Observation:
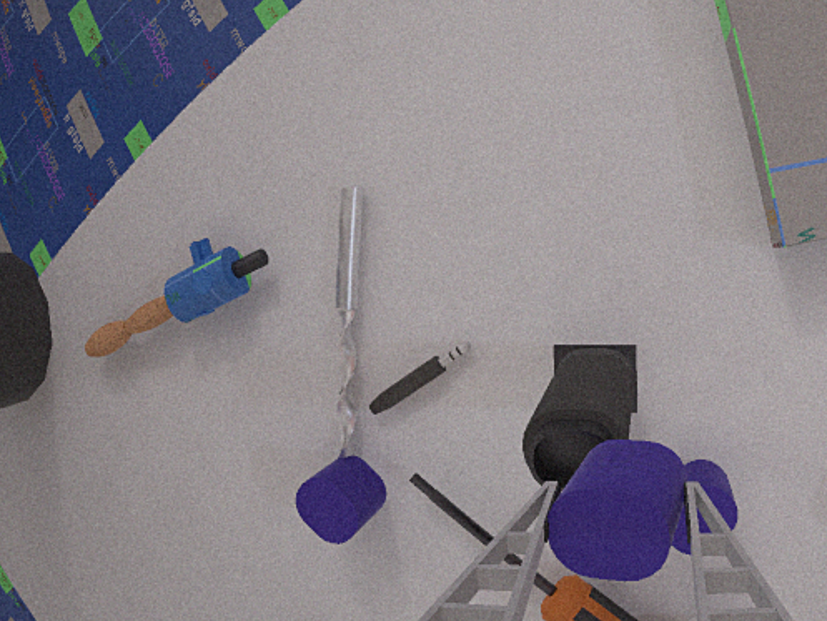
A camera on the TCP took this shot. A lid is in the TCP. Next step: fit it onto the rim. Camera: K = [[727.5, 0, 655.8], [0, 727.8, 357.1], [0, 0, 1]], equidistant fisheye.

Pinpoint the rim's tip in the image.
(570, 461)

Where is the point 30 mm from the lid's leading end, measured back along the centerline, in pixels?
(608, 534)

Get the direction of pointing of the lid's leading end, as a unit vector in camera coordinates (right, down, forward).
[0.16, -0.24, 0.96]

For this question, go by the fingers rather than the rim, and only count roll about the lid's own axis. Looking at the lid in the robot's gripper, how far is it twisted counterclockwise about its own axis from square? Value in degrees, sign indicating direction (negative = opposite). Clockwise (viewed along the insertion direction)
0

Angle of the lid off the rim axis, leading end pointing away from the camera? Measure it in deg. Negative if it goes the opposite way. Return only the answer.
-2

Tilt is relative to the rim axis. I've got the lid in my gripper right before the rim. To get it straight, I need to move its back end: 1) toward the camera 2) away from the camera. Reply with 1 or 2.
1

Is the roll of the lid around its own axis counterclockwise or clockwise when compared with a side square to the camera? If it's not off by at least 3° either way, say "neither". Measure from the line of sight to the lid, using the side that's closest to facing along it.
counterclockwise

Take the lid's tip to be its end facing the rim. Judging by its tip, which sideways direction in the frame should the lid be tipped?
Left
